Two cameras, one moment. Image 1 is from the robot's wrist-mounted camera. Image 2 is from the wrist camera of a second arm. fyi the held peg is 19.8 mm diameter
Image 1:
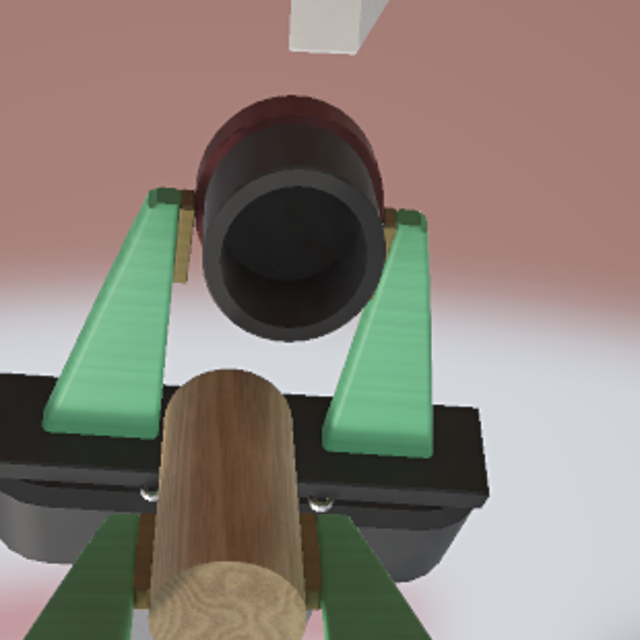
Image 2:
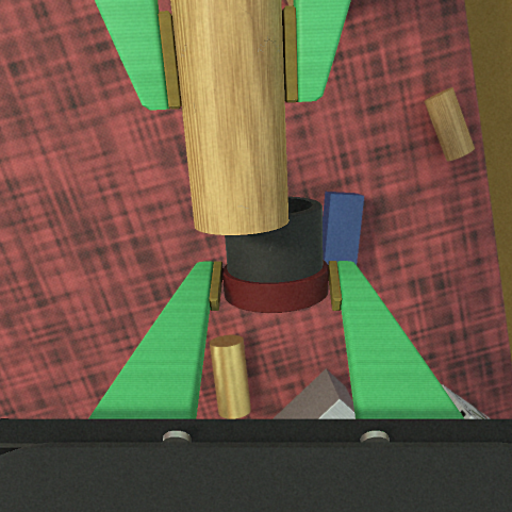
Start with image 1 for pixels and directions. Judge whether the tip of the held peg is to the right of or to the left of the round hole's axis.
Left
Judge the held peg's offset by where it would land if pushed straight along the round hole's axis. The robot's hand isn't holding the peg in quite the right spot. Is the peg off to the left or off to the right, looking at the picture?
It's off to the left.
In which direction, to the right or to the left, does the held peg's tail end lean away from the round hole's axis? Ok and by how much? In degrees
0 degrees
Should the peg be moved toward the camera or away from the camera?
toward the camera
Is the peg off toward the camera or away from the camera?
away from the camera
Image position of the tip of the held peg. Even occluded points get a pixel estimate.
(227, 425)
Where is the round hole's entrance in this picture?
(293, 260)
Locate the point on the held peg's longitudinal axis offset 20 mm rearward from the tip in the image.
(227, 504)
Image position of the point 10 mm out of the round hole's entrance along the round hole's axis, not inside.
(297, 293)
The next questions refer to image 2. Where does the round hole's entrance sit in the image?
(272, 205)
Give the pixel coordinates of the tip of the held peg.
(241, 222)
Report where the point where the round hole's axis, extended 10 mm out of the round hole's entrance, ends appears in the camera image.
(270, 165)
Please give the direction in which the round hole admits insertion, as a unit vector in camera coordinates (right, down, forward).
[0.05, 0.91, 0.40]
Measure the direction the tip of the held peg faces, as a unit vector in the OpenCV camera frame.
[0.05, 0.91, 0.40]
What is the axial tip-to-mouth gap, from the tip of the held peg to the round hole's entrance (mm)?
2
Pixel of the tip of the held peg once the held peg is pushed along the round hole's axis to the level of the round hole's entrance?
(242, 233)
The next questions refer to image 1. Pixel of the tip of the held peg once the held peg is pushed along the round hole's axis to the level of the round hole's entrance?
(228, 417)
